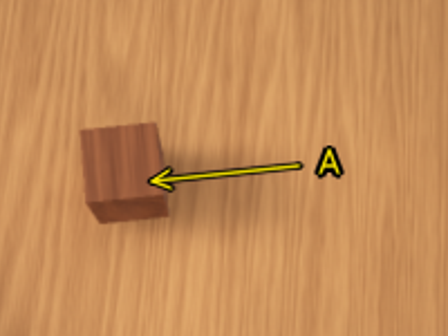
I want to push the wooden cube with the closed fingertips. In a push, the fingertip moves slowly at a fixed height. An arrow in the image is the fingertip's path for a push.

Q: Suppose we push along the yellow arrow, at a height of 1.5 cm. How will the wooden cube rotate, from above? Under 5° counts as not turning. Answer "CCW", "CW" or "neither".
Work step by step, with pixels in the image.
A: The push goes from (299, 165) to (152, 181).
In the image, it goes mostly left.
The center of mass is at (126, 175). Projected to the push's height, it's at (124, 169).
The push's line passes below the center of mass.
Pushing left, below the center of mass, turns it clockwise.
Answer: CW
